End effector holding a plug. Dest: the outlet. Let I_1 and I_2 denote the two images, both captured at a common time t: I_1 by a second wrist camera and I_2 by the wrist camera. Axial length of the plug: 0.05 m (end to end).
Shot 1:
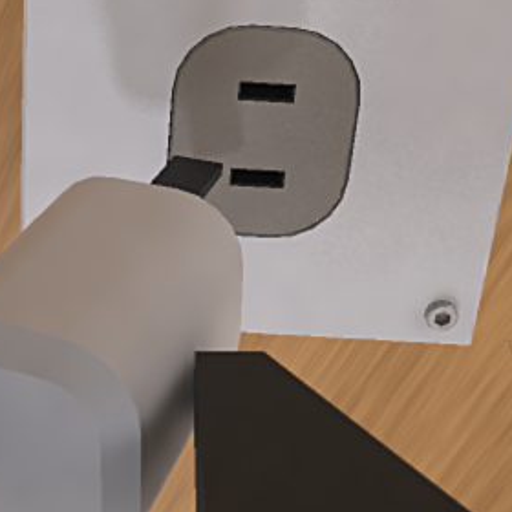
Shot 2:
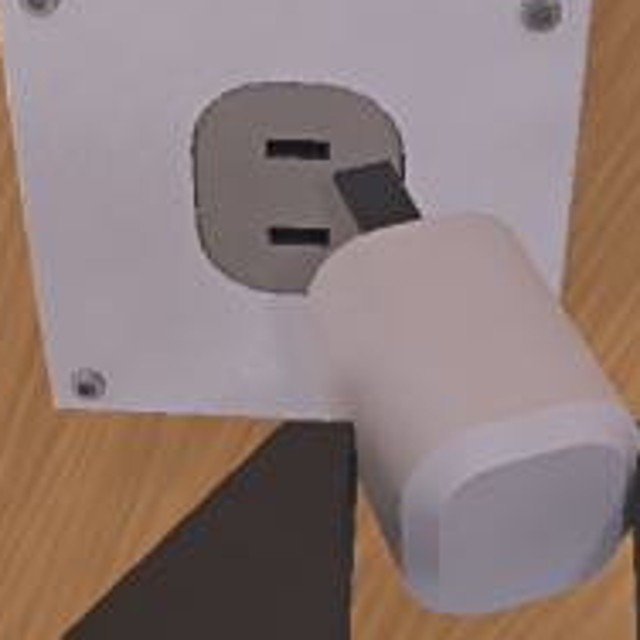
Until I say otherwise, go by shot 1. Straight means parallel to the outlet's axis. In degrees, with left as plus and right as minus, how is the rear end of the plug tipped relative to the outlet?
+21°
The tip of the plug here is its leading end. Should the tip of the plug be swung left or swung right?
It should be swung left.
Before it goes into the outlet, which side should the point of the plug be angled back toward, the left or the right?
It should be angled back toward the left.
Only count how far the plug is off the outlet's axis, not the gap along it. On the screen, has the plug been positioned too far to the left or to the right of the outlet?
It has been positioned too far to the left.
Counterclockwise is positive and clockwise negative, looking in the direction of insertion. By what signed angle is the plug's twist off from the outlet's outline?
+3°
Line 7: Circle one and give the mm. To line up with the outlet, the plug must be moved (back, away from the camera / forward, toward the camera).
Forward, toward the camera, 3.8 mm
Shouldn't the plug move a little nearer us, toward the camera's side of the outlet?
Yes
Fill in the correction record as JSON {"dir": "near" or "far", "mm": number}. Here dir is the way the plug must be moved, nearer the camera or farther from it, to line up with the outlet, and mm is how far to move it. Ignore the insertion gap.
{"dir": "near", "mm": 3.8}
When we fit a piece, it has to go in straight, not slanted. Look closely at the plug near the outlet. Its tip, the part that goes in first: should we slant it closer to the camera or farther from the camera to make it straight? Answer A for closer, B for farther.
A
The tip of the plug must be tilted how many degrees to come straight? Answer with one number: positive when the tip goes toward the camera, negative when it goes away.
+3°
